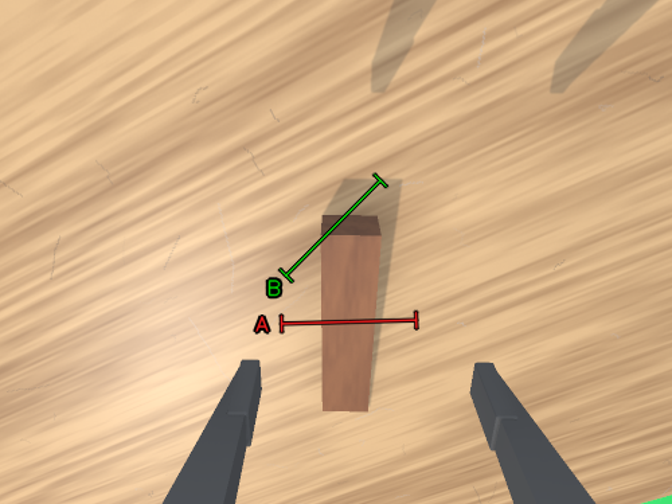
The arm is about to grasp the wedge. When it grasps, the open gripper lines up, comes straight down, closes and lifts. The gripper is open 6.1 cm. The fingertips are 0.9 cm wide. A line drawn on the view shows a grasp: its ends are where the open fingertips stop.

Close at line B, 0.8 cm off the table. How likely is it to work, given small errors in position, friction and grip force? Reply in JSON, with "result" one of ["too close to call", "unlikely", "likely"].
{"result": "unlikely"}
